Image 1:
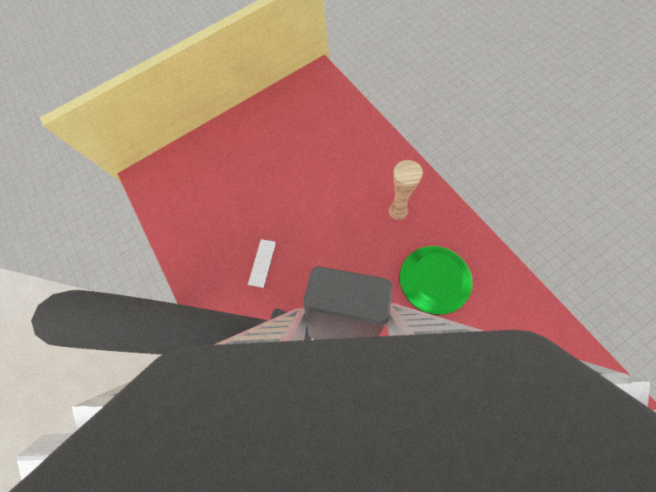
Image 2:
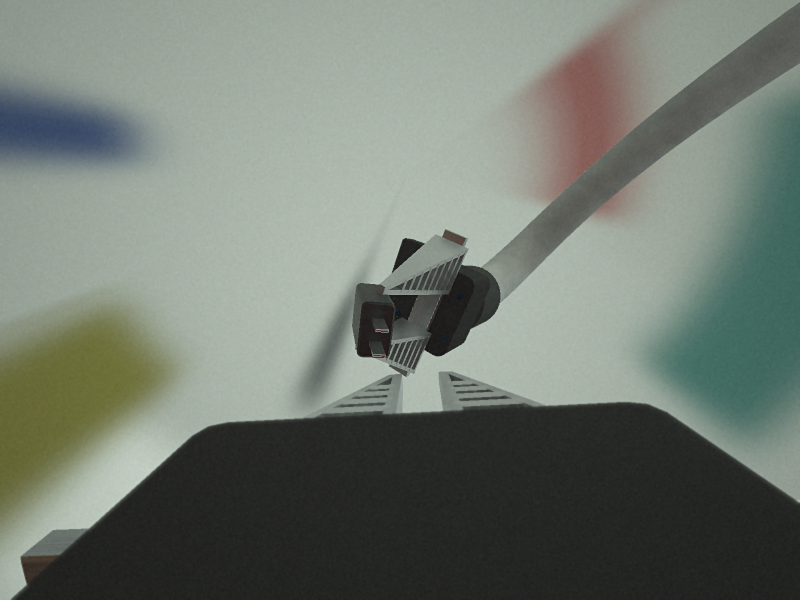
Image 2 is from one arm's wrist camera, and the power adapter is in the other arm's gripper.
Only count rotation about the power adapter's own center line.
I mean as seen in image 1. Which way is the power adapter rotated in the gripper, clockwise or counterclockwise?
clockwise

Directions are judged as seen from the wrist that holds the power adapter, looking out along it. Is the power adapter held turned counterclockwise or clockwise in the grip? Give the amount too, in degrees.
13.2° clockwise

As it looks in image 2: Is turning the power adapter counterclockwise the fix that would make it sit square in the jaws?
no

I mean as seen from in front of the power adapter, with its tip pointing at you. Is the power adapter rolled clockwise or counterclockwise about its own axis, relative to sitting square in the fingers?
counterclockwise
